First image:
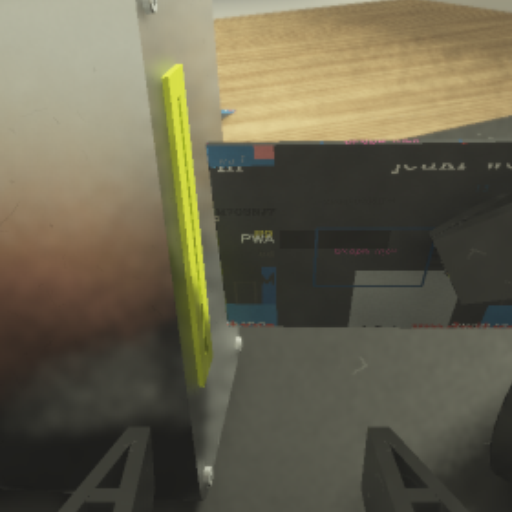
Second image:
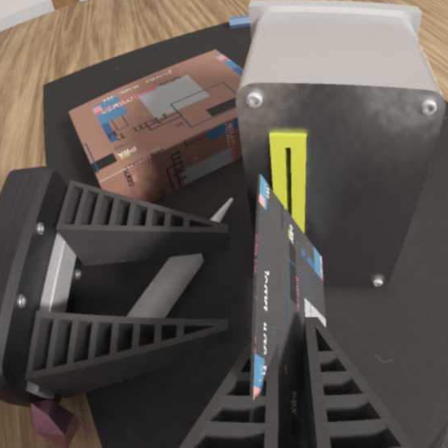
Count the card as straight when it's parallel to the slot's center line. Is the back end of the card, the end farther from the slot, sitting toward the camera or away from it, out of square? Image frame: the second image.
Away from it
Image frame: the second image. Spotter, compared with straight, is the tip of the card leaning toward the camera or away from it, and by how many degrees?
Toward the camera, 2°
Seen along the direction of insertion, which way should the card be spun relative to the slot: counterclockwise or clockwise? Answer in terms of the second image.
It should be spun clockwise.
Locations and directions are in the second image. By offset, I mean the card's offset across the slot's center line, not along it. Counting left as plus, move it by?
2.0 mm
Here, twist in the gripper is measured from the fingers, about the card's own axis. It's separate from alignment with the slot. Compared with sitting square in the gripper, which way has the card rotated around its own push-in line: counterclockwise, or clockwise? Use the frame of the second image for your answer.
It has rotated counterclockwise, by 25 degrees.
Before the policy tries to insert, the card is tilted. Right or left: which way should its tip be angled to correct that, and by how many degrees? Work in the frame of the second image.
Right, 4 degrees
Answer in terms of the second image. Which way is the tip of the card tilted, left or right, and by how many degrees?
Left, 4 degrees
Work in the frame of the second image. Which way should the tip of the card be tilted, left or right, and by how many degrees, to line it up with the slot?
Right, 4 degrees
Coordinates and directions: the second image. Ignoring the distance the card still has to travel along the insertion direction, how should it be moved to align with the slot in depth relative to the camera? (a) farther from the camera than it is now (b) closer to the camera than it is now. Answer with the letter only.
b
